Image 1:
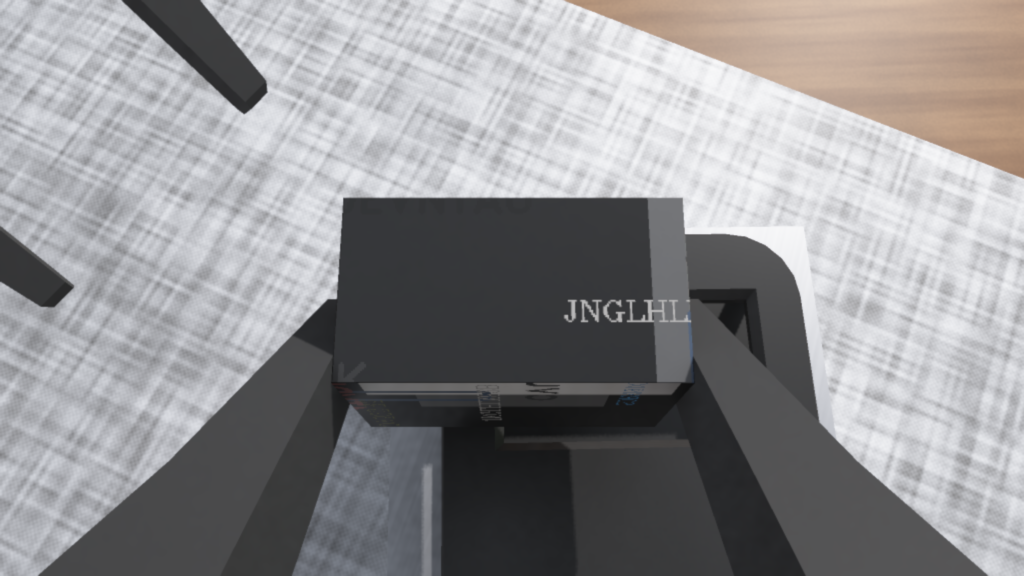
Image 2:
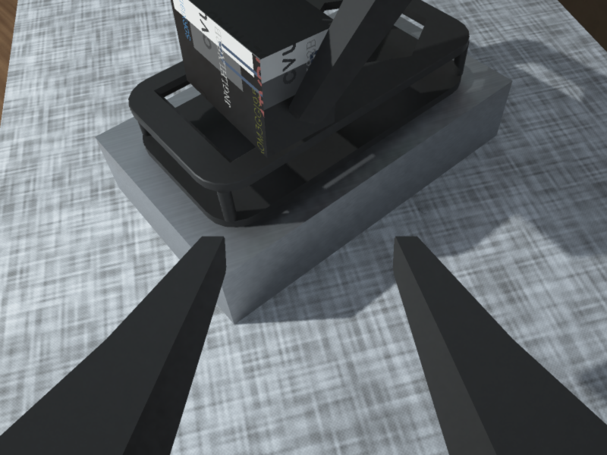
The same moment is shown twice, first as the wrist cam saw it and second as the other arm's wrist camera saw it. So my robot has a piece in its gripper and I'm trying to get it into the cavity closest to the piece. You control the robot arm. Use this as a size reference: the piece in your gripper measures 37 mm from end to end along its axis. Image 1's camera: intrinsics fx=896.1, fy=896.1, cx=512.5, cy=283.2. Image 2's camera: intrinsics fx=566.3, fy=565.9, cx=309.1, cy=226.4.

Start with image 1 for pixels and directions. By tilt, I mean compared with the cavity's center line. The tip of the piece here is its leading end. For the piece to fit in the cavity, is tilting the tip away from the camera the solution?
No
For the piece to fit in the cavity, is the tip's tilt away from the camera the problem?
Yes
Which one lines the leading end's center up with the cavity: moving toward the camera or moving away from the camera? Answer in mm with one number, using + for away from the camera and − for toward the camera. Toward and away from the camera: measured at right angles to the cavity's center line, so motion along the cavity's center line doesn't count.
9.2
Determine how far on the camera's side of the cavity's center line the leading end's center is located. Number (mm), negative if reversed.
9.2
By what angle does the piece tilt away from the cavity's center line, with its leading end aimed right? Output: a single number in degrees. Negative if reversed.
1
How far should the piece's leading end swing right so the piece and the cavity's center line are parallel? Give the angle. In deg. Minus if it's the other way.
-1
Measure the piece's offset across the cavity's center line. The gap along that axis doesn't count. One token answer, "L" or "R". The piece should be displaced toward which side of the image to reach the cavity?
R
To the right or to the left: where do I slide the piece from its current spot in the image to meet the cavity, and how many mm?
To the right, 21.8 mm
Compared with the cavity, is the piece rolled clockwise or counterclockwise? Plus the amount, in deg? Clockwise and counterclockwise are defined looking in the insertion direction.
Clockwise, 1 degree
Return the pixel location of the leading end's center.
(513, 350)
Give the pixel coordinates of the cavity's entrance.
(630, 366)
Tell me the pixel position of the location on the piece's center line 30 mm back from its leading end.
(513, 301)
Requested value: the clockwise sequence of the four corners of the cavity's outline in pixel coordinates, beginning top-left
(501, 300), (748, 296), (766, 436), (504, 441)
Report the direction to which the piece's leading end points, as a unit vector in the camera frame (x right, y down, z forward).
[0.00, 0.32, 0.95]
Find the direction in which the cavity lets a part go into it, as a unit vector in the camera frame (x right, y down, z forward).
[-0.03, 0.36, 0.93]
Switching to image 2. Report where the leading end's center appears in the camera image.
(258, 100)
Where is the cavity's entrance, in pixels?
(224, 105)
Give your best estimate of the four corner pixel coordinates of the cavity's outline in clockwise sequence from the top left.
(159, 90), (218, 60), (293, 120), (231, 157)
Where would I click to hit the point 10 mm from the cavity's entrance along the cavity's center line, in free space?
(220, 84)
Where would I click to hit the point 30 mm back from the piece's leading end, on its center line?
(251, 22)
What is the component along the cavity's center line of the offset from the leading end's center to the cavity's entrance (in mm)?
16.1 mm
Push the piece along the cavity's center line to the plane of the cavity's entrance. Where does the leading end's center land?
(263, 135)
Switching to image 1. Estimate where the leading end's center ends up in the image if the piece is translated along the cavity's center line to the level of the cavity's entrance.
(510, 374)
